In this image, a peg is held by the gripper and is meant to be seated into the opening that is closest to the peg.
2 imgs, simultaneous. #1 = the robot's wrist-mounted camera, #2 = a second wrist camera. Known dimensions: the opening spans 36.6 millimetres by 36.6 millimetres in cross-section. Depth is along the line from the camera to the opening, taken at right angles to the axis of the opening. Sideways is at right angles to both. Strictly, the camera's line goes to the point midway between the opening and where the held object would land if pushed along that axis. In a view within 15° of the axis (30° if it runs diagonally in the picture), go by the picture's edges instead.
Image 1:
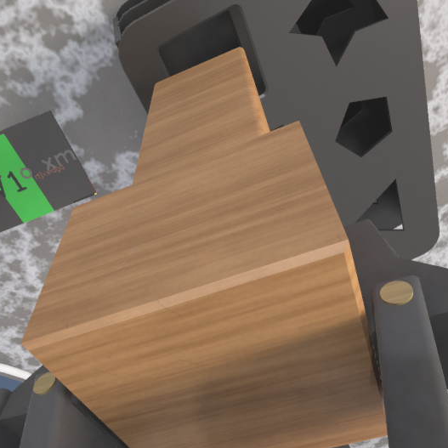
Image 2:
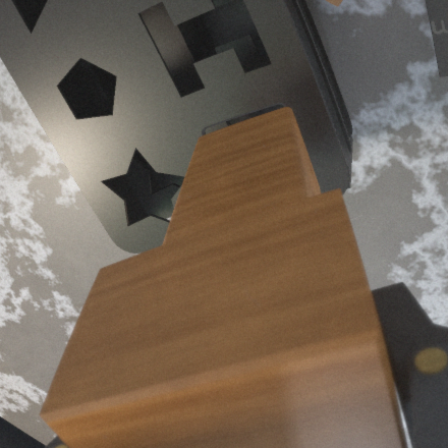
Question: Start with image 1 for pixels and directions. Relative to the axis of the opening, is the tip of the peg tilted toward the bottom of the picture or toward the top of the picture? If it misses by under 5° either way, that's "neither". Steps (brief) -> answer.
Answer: Tip at x=214, y=110
50 mm back along its center line: x=218, y=169
If it were straight, that would be at x=244, y=160
The difference has a component of 7.7 px toward the bottom of the picture
At about 3.07 px/mm, that's 7.7 / 3.07 = 2.5 mm
Its rear end leans asin(2.5 / 50) = 3° that way, so its tip points toward the top of the picture
Answer: neither

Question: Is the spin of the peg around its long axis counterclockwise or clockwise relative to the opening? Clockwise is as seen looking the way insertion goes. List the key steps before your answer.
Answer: Across its tip, its midline runs from x=175, y=126 to x=254, y=94
Matched to the opening, that would run from x=176, y=127 to x=254, y=92
So it's rolled about 2° clockwise
Answer: clockwise

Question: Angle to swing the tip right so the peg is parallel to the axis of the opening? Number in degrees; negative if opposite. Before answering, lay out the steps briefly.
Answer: Tip at x=214, y=110
50 mm back along its center line: x=218, y=169
If it were straight, that would be at x=244, y=160
The difference has a component of 25.9 px left
At about 3.14 px/mm, that's 25.9 / 3.14 = 8.2 mm
Its rear end leans asin(8.2 / 50) = 9° that way, so its tip points right
Answer: -9

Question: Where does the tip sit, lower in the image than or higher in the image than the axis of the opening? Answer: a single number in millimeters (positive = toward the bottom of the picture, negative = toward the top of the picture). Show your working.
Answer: Tip at x=214, y=110, opening at x=215, y=71
Gap along the axis ≈ 25.8 mm
Pushed straight in, it lands at x=203, y=92
Its miss has a component of 19.5 px toward the bottom of the picture
Scale that way ≈ 2.48 px/mm
Offset = 19.5 / 2.48 = 7.9 mm
Answer: 7.9
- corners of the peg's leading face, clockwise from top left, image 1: x=157, y=85, x=240, y=49, x=267, y=133, x=192, y=162
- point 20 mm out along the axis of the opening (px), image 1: x=224, y=84
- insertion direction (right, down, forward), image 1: [-0.20, -0.63, 0.75]
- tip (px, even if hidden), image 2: x=260, y=162
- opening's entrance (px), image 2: x=258, y=154
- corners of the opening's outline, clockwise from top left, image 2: x=202, y=130, x=282, y=103, x=313, y=180, x=236, y=201
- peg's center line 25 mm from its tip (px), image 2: x=259, y=189
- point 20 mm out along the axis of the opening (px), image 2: x=249, y=173
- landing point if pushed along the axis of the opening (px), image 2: x=270, y=138

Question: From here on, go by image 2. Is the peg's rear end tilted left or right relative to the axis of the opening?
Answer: right

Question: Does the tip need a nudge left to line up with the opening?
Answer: yes

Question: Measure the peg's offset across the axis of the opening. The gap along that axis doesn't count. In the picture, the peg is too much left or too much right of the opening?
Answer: Too much right
